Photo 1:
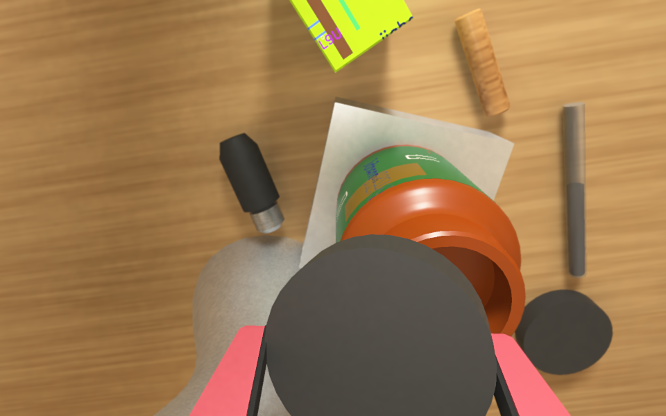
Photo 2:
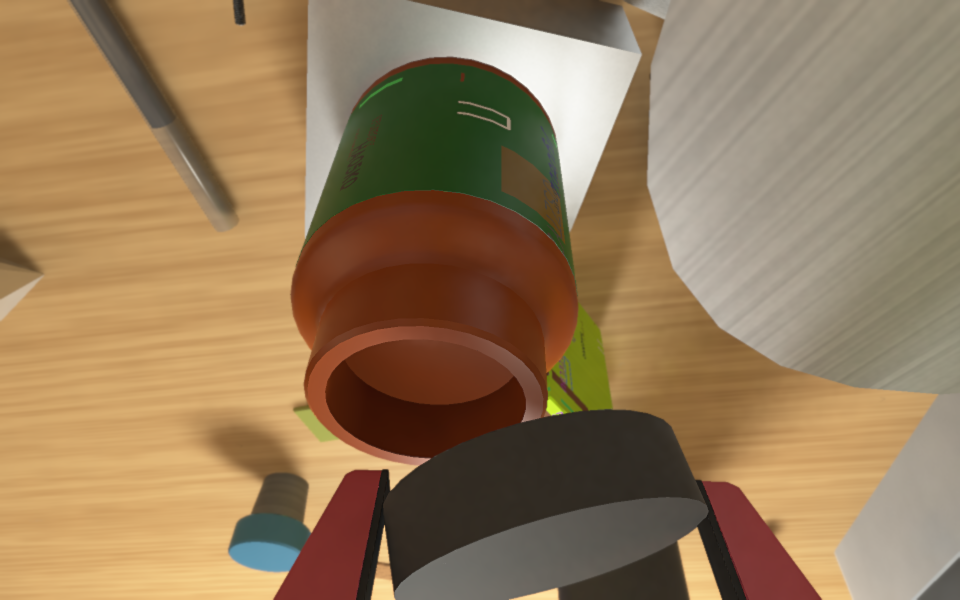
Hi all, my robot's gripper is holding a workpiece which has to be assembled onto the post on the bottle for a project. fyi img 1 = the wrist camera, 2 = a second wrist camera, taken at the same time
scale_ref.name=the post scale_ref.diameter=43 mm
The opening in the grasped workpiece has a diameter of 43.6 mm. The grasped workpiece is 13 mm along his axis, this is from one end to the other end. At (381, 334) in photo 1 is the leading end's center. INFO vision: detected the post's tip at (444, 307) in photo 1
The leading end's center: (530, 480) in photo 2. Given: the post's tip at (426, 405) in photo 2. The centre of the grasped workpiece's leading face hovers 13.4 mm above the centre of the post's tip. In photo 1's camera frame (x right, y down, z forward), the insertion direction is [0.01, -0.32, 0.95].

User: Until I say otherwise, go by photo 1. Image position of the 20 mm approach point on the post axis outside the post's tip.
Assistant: (466, 357)
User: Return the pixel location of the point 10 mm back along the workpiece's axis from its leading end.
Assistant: (374, 355)
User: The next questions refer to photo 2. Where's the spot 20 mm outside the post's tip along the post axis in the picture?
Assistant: (415, 513)
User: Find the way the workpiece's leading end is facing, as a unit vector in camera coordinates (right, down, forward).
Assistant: [-0.22, -0.79, 0.57]
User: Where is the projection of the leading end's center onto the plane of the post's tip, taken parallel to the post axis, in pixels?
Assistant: (527, 411)
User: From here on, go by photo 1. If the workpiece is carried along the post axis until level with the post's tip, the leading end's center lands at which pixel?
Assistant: (376, 303)
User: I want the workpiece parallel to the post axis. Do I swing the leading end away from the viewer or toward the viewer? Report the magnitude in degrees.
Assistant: 13° toward
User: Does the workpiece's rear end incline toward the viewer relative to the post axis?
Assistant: yes
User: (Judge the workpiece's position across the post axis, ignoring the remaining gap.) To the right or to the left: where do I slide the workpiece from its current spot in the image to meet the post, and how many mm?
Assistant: To the right, 17 mm
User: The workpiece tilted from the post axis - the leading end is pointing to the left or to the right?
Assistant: right
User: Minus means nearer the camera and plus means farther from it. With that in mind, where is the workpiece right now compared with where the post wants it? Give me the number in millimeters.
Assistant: -7 mm
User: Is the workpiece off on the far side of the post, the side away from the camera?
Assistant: No
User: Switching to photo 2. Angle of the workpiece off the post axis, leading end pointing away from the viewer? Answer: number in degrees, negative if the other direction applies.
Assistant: -9
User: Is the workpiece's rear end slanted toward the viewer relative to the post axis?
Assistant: no
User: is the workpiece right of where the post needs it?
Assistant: yes
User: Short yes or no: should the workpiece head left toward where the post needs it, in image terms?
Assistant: Yes
